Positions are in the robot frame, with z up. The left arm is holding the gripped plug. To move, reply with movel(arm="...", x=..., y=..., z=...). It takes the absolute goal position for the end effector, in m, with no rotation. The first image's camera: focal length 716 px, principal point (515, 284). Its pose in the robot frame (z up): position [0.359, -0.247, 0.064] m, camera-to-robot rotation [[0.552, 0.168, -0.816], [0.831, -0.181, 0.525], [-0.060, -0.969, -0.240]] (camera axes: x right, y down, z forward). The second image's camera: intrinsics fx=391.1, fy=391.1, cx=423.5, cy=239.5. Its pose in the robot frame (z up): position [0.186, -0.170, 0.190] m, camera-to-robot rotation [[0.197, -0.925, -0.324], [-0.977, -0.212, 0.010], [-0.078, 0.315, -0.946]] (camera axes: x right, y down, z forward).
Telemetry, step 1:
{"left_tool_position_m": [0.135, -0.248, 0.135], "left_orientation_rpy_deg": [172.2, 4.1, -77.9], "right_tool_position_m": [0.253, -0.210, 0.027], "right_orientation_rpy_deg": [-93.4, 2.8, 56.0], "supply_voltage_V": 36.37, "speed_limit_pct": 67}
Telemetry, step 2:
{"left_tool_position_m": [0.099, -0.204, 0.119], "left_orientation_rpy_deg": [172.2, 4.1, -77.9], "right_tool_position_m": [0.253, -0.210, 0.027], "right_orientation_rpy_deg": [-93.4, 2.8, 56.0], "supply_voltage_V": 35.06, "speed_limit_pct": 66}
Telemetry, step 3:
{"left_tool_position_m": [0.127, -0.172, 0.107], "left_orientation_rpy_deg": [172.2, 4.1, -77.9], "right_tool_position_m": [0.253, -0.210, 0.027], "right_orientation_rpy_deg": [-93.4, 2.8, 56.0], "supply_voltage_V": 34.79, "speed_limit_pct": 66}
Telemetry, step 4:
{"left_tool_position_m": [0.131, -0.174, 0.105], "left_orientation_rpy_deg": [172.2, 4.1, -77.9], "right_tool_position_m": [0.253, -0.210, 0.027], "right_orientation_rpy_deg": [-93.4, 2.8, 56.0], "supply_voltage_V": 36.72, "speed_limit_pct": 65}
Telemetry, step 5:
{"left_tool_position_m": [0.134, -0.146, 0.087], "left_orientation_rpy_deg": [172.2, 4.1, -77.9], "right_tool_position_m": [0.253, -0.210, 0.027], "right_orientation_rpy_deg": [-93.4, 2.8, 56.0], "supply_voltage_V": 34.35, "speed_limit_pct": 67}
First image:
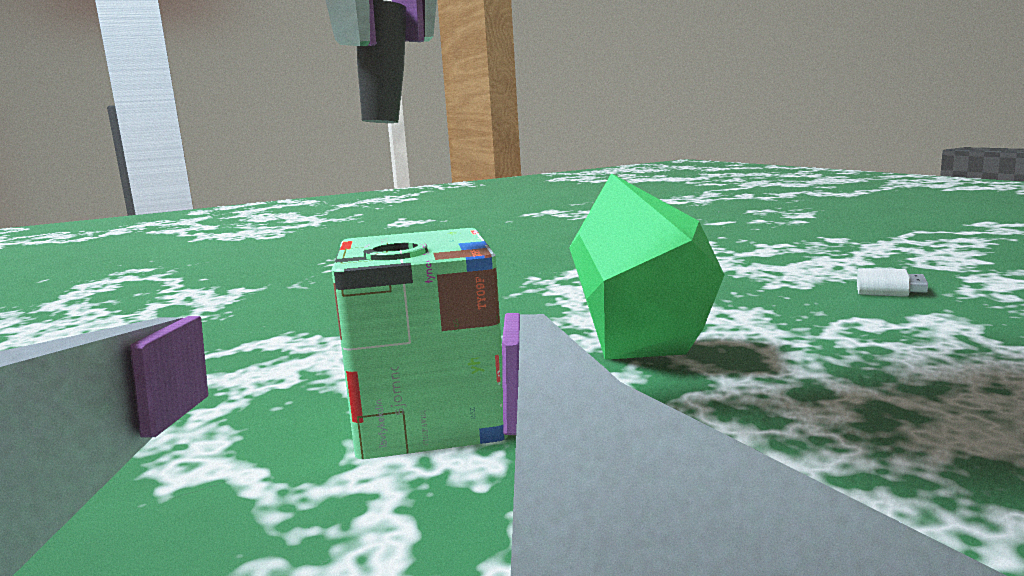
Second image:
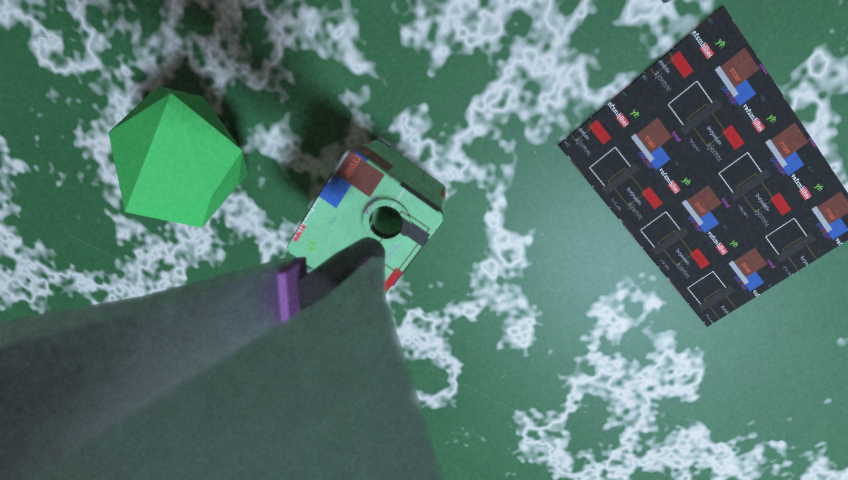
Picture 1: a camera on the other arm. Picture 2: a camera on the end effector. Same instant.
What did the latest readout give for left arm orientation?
[172.2, 4.1, -77.9]
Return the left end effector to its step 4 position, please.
movel(arm="left", x=0.131, y=-0.174, z=0.105)
